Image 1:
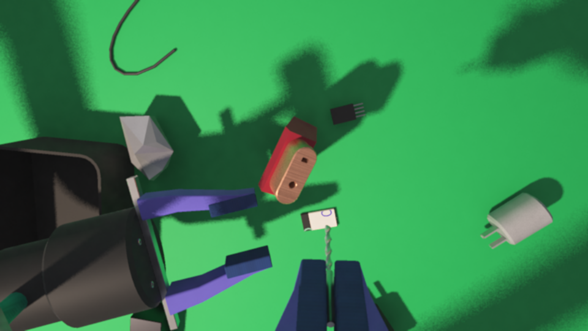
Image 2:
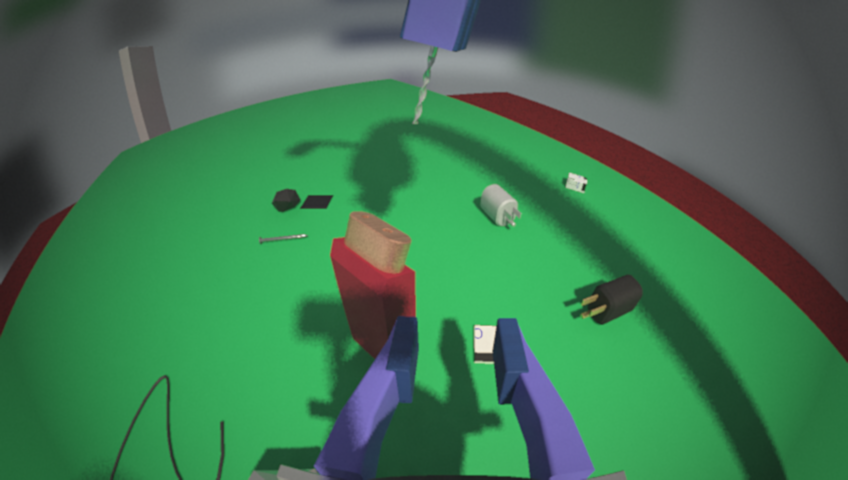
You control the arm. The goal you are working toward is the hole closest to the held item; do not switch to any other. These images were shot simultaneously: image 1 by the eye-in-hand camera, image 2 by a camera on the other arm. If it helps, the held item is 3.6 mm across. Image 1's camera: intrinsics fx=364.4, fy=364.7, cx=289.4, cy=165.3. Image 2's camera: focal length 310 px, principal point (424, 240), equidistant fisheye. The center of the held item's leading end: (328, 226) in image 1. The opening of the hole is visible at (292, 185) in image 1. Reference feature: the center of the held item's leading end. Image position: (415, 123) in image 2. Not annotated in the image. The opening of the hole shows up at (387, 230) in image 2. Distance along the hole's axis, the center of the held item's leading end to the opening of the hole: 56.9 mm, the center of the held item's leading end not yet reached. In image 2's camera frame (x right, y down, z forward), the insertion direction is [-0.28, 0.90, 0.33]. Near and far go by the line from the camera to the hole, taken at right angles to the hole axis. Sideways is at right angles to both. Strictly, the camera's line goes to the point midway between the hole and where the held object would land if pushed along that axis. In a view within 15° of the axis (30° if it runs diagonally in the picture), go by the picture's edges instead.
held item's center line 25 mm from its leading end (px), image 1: (328, 257)
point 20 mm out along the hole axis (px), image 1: (302, 198)
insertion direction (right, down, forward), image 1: [-0.30, -0.37, 0.88]
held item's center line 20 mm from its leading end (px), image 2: (424, 86)
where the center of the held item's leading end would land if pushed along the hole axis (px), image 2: (385, 228)
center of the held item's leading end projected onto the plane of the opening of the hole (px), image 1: (295, 182)

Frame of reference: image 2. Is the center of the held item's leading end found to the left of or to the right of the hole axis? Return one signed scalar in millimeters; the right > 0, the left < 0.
-1.1

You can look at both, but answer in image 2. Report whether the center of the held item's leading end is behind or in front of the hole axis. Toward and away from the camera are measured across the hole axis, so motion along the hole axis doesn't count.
behind

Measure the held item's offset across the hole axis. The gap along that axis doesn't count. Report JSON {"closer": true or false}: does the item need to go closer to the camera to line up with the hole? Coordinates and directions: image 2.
{"closer": true}

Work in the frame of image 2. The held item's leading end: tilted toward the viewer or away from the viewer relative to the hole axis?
away

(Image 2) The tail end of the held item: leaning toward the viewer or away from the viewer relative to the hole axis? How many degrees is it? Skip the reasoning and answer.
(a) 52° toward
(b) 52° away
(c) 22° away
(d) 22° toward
d

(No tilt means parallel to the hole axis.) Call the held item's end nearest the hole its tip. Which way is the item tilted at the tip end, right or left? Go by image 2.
Right

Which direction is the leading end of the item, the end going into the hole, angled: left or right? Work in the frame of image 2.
right
